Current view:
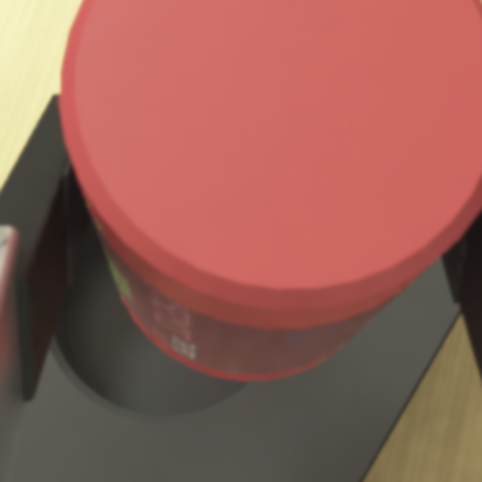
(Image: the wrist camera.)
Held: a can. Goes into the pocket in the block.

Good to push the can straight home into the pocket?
Not yet. Move the can 19.8 mm to the left. Then guide it straight in.

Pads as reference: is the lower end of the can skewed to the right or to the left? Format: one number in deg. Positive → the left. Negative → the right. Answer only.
2

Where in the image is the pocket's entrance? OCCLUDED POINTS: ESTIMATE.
(167, 291)

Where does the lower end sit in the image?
(249, 240)

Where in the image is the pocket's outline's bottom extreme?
(164, 415)

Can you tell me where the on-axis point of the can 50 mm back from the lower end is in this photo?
(267, 166)

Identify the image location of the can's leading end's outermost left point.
(120, 238)

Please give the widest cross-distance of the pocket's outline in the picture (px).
242 px

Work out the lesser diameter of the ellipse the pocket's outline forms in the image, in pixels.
235 px

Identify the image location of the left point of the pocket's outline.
(47, 291)

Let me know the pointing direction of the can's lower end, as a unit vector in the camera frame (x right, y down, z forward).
[-0.05, 0.31, 0.95]

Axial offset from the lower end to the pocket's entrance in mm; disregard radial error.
Hard to tell when looking along the axis: probably 60 to 89 mm. A side view would settle it.

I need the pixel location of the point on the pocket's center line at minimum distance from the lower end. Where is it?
(149, 228)

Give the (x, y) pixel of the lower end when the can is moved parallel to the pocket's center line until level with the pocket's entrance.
(242, 301)
